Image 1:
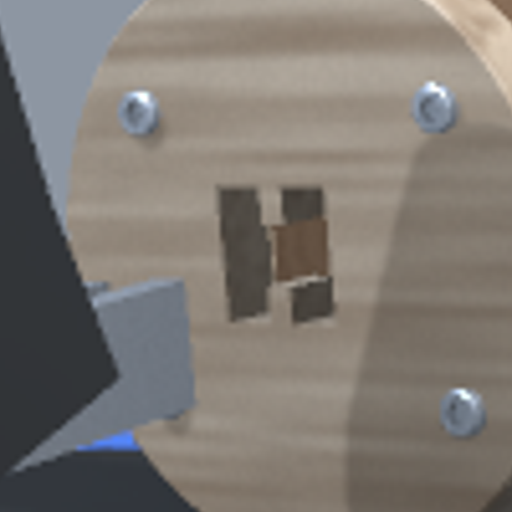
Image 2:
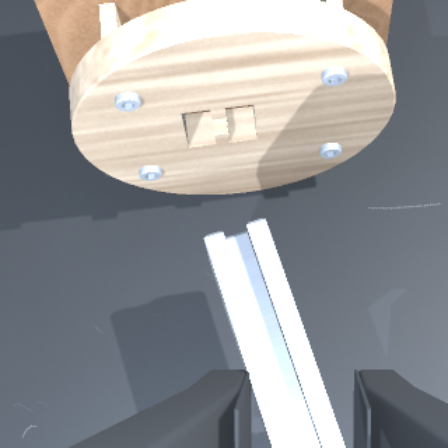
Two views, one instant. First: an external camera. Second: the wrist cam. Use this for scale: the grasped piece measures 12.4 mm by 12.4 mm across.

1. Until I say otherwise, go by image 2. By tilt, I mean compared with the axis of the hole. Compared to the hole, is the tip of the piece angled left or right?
Left.
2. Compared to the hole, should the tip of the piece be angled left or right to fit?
Right.
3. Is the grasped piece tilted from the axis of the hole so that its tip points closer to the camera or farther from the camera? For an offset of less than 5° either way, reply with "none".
none
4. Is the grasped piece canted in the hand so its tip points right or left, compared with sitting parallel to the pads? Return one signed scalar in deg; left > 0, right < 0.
+18
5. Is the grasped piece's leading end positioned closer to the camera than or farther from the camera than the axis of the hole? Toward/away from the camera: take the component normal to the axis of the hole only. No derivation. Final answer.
Farther
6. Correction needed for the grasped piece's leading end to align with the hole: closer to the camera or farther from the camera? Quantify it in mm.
Closer, 5.2 mm
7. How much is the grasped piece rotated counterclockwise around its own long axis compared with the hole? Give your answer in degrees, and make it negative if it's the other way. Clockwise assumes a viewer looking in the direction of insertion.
0
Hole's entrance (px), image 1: (275, 256)
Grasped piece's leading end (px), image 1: (139, 342)
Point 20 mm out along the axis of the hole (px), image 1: (145, 286)
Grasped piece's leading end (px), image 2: (235, 237)
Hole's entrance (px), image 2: (220, 126)
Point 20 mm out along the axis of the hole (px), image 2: (231, 218)
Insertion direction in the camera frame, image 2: [-0.13, -0.94, 0.30]
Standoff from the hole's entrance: 21.9 mm
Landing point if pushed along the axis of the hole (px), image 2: (223, 138)
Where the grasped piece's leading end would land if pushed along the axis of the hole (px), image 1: (282, 306)
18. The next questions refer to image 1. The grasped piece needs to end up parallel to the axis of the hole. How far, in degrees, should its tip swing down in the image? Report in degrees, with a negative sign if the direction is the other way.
+2
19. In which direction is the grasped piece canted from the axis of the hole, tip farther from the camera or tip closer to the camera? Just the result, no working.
Farther
